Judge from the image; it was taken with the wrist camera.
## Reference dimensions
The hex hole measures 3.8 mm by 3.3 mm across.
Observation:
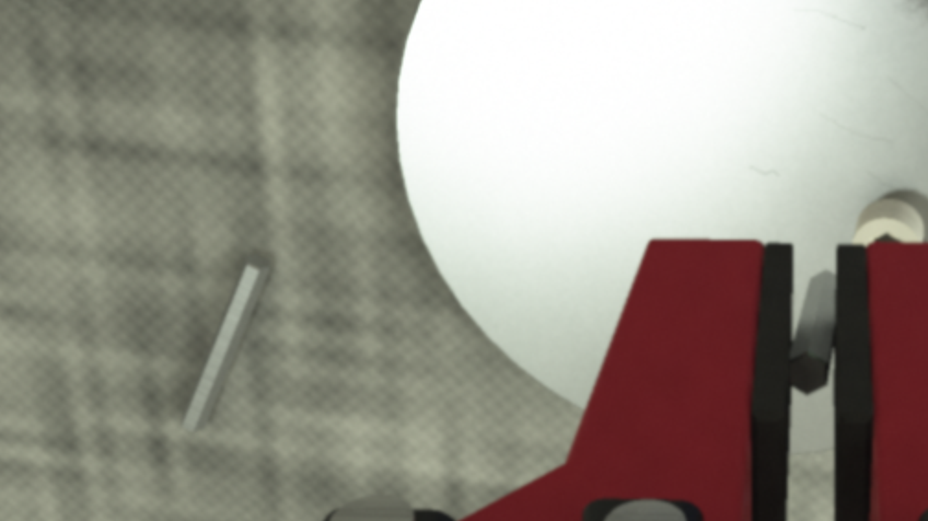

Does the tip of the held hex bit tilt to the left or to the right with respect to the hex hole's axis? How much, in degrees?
Left, 1°

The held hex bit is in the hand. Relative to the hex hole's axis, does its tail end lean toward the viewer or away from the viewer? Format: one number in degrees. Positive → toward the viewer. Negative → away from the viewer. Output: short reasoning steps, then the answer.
Tip at [826, 286]
30 mm back along its center line: [807, 372]
If it were straight, that would be at [777, 482]
The difference has a component of 101.9 px toward the viewer
At about 11.09 px/mm, that's 101.9 / 11.09 = 9.2 mm
Its tail end leans asin(9.2 / 30) = 18° that way, so its tip points away from the viewer
So: +18

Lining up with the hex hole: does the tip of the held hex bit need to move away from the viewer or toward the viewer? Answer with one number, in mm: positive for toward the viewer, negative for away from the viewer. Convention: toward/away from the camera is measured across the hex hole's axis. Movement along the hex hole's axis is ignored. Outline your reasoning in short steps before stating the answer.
Tip at [826, 286], hex hole at [886, 249]
Gap along the axis ≈ 31.0 mm
Pushed straight in, it lands at [860, 149]
Its miss has a component of 92.1 px toward the viewer
Scale that way ≈ 8.0 px/mm
Offset = 92.1 / 8.0 = 11.5 mm
So: -11.5

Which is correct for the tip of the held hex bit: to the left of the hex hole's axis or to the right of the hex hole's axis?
Left

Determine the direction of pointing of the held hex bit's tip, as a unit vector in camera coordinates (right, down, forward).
[0.07, -0.17, 0.98]

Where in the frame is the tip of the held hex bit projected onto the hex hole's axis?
[857, 400]
